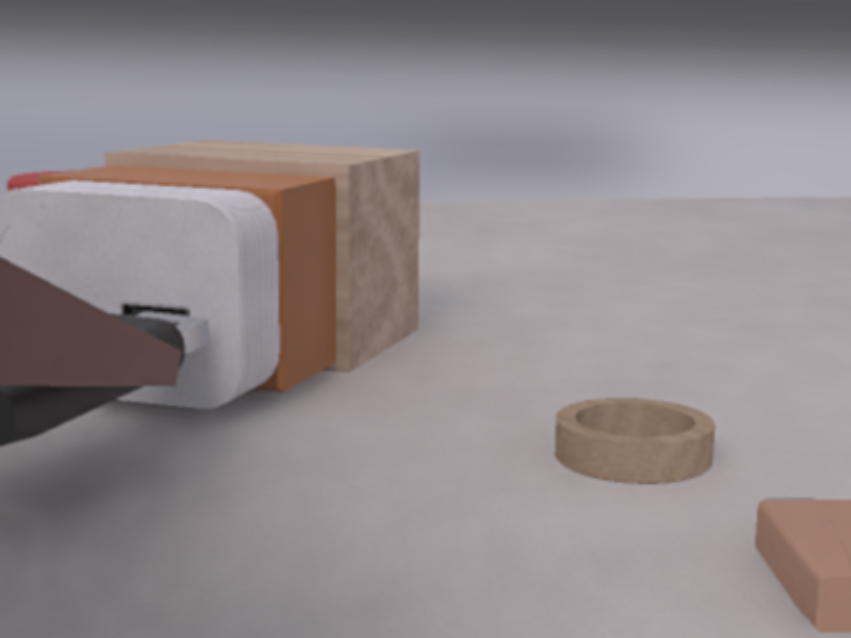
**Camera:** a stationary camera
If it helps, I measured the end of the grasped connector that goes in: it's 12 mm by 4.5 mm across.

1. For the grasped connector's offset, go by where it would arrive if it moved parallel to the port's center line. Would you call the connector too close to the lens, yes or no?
Yes
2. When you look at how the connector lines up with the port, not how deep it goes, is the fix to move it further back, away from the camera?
Yes
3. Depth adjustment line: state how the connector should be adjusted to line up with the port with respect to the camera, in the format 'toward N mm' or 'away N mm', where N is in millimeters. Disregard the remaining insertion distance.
away 5.0 mm
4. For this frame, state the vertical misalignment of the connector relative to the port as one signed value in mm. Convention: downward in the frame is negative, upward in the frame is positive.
-2.5 mm
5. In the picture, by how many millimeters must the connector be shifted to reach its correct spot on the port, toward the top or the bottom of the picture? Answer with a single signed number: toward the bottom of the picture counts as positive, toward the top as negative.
-2.5 mm
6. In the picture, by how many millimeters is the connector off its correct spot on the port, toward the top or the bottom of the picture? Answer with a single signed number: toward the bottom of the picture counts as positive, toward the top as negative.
+2.5 mm
